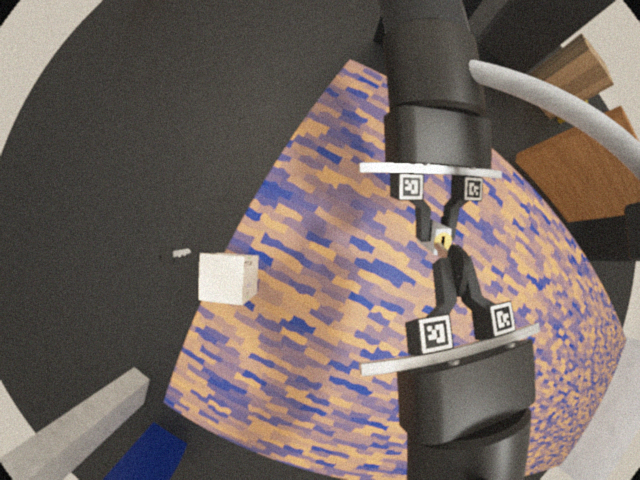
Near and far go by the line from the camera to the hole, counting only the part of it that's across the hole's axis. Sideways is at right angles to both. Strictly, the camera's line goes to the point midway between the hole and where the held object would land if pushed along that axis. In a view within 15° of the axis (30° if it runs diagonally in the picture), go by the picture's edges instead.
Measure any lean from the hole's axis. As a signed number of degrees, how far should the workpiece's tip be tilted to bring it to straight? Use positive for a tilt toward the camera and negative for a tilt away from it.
+8°

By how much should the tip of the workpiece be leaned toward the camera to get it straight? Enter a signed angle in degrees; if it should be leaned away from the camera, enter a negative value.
8°

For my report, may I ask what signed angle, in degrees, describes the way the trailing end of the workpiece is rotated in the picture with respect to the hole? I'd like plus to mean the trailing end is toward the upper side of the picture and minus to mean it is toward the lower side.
-6°

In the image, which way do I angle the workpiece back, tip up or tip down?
Tip down

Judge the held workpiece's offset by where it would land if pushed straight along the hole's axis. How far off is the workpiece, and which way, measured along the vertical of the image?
4.6 mm toward the bottom

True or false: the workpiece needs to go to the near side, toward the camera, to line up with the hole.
False

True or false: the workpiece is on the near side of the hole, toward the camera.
True

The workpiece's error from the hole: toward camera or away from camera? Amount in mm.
Toward camera, 3.5 mm.
